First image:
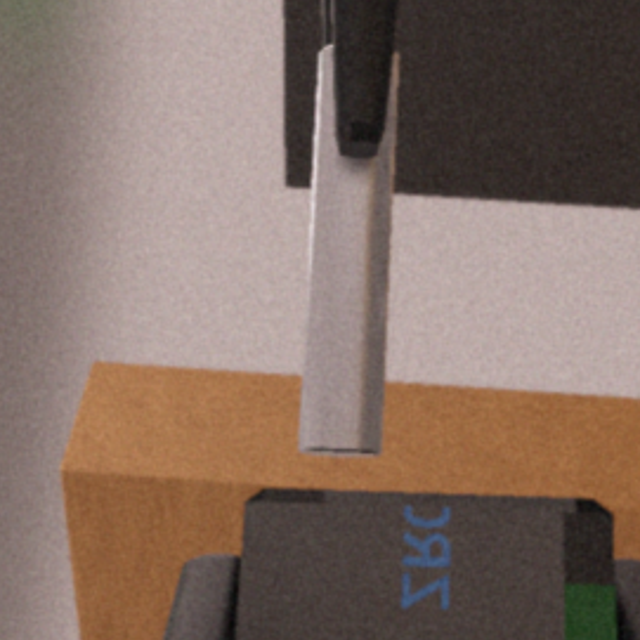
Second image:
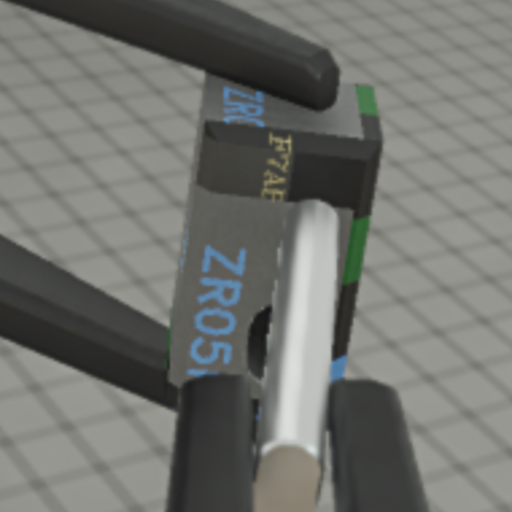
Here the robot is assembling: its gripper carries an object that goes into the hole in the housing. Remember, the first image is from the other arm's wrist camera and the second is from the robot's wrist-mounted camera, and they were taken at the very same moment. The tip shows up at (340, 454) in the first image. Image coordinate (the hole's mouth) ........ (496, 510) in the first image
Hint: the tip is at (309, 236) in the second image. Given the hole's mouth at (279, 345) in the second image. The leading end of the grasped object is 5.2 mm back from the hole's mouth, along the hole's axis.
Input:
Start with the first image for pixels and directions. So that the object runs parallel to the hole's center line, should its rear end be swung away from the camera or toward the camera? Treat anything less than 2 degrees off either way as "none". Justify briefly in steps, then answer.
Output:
Tip at (340, 454)
30 mm back along its center line: (353, 167)
If it were straight, that would be at (352, 174)
The difference has a component of 8.3 px toward the camera
At about 3.2 px/mm, that's 8.3 / 3.2 = 2.6 mm
Its rear end leans asin(2.6 / 30) = 5° that way, so its tip points away from the camera
So: Away

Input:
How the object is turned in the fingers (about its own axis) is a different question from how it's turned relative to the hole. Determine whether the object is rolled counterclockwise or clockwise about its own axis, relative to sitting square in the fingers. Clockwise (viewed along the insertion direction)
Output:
Clockwise

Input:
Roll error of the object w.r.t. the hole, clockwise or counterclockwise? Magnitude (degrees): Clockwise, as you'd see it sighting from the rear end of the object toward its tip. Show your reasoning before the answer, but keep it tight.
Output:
Across its tip, its midline runs from (298, 452) to (381, 455)
Matched to the hole, that would run from (298, 452) to (381, 456)
So it's rolled about 2° clockwise
So: 2 degrees clockwise

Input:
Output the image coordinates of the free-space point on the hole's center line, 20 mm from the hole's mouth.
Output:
(498, 314)

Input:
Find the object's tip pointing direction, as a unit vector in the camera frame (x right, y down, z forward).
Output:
[-0.04, 0.95, -0.30]

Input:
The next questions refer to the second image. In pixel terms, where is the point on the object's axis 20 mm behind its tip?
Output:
(300, 338)

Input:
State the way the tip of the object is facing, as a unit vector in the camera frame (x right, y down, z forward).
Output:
[0.08, -0.27, 0.96]

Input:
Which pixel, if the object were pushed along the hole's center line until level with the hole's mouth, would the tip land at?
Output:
(307, 212)

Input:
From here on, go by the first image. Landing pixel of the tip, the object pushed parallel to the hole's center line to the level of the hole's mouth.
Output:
(338, 506)

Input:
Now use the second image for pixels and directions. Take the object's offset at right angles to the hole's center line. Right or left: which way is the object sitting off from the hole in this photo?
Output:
right

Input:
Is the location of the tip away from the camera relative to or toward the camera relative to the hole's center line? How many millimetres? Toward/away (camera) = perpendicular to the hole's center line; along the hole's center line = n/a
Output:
15.3 mm toward

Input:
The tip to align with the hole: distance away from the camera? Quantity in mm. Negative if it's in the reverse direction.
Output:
15.3
